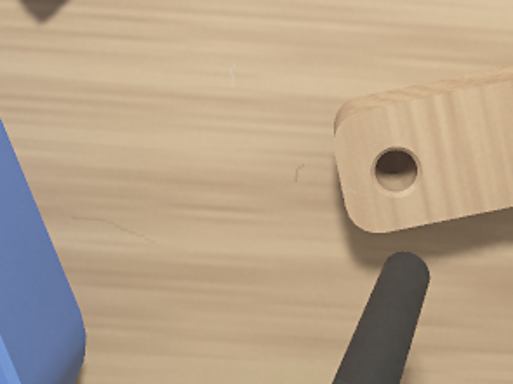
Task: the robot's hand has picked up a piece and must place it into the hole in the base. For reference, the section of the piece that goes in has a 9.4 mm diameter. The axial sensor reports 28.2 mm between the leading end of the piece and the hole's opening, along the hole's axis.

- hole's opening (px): (396, 172)
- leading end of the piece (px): (406, 274)
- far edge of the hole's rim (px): (401, 192)
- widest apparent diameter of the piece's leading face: 49 px
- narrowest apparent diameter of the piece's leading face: 43 px
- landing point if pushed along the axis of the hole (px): (394, 222)

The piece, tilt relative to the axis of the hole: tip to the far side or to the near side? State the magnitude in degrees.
near side, 1°

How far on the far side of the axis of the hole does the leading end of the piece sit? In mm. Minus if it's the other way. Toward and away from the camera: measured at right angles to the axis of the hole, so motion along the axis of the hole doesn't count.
11.5

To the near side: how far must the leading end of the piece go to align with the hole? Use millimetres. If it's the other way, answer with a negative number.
11.5

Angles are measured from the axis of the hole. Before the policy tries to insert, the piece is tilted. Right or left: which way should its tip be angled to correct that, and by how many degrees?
Left, 17 degrees

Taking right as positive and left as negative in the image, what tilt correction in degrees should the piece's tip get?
-17°
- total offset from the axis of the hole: 12.0 mm
